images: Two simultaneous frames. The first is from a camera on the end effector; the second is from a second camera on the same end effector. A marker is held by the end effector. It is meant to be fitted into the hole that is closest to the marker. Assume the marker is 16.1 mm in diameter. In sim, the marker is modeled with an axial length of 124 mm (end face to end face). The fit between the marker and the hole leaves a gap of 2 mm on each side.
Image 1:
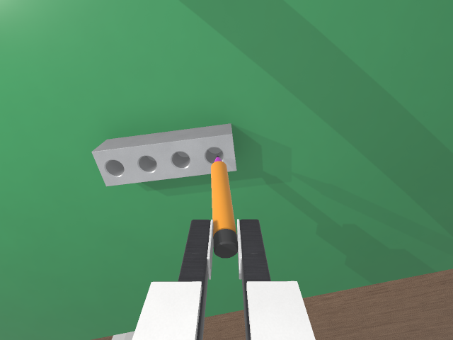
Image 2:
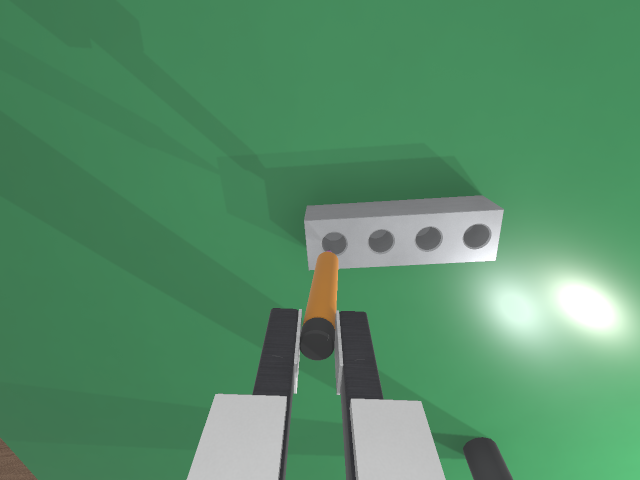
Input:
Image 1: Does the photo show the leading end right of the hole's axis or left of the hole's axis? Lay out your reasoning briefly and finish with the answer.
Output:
Leading end at (217, 156), hole at (214, 156)
Gap along the axis ≈ 6.5 mm
Pushed straight in, it lands at (217, 153)
Its miss has a component of 3.3 px right
Scale that way ≈ 0.9 px/mm
Offset = 3.3 / 0.9 = 3.7 mm
Answer: right
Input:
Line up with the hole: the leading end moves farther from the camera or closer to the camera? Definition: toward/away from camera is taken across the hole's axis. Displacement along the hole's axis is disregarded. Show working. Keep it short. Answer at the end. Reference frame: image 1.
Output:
Image 1: leading end at (217, 156), hole at (214, 156)
Image 2: leading end at (329, 250), hole at (334, 244)
Let g be the gap along the axis, d the offset away from image 1's camera, and s the offset to the right in image 1
s ≈ 3.6 mm
In image 1 it looks -0.2 mm out along the axis: 0.41 g + 0.91 d - 0.02 s = -0.2
In image 2 it looks 4.9 mm out along the axis: 0.41 g - 0.9 d - 0.16 s = 4.9
Solving: g = 6.6 mm, d = -3.1 mm
Answer: farther
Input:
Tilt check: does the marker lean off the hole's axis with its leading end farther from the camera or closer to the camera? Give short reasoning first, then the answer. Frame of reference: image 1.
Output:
If it were straight, the marker would be seen about 24° from end-on
It's seen about 29° from end-on
Its back end leans 29 - 24 = 5° farther from the camera, so its leading end points closer to the camera
Answer: closer
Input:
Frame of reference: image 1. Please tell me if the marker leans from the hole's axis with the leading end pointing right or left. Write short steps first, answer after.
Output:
Leading end at (217, 156)
50 mm back along its center line: (220, 183)
If it were straight, that would be at (217, 179)
The difference has a component of 3.3 px right
At about 1.11 px/mm, that's 3.3 / 1.11 = 3.0 mm
Its back end leans asin(3.0 / 50) = 3° that way, so its leading end points left
Answer: left
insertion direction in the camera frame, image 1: [-0.02, -0.46, 0.89]
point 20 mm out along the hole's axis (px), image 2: (334, 255)
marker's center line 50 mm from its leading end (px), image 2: (325, 276)
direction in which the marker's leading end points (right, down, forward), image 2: [0.07, -0.31, 0.95]
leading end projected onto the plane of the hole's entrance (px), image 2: (329, 247)
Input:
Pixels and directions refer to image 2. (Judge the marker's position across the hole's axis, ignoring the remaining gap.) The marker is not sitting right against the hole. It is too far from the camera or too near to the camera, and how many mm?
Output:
Too far from the camera, by 2.5 mm.
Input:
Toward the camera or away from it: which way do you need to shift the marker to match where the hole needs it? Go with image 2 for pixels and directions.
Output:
Toward
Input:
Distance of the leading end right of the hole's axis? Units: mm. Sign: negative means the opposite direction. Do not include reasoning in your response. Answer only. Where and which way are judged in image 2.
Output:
-4.0
